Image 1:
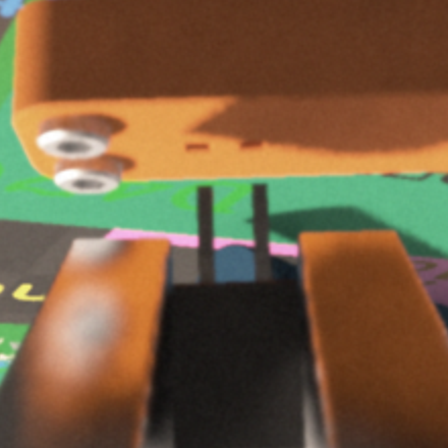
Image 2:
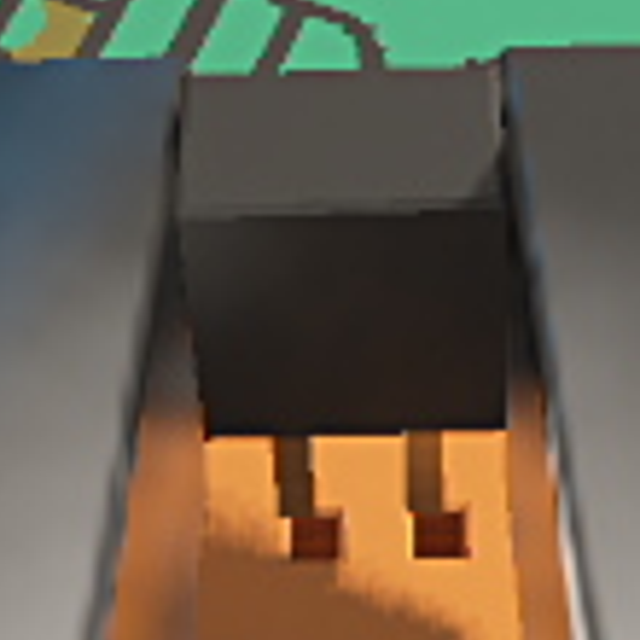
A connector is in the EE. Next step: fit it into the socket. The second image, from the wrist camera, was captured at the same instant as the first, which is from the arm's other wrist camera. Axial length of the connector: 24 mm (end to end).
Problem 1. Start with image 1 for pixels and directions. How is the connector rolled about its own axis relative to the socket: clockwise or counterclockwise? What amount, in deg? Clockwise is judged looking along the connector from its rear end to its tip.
0°
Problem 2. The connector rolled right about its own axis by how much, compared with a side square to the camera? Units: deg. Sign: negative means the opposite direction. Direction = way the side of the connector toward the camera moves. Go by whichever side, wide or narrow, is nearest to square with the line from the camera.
-1
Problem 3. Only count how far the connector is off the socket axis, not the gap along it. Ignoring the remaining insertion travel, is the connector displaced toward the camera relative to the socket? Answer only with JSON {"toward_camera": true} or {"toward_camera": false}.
{"toward_camera": true}
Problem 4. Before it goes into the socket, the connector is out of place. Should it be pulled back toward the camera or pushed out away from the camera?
Pushed out
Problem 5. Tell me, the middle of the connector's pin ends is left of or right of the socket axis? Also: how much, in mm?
right, 0.5 mm
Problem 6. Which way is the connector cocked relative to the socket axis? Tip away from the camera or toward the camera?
toward
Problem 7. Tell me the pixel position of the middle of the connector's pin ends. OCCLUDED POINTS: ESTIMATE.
(232, 186)
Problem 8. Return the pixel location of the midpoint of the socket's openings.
(225, 147)
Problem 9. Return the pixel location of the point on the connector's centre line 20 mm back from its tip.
(239, 408)
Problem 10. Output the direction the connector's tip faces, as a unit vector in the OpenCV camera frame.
[-0.03, -0.93, 0.37]
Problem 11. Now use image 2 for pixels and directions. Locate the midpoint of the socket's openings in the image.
(375, 533)
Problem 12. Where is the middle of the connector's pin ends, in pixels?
(360, 499)
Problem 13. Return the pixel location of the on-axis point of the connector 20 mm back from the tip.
(344, 204)
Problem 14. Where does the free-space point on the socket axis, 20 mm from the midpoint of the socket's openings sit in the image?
(364, 273)
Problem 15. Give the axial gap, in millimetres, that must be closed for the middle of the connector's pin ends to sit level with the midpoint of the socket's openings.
4.1 mm
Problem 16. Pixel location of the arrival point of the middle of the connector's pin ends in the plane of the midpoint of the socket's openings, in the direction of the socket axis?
(363, 547)
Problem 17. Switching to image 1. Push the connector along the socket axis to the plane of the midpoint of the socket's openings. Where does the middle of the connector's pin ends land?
(231, 145)
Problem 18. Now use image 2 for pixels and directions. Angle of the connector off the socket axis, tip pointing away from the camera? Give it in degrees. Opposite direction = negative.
-3
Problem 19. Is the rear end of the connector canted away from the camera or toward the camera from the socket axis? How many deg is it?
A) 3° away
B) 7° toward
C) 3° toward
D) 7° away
A
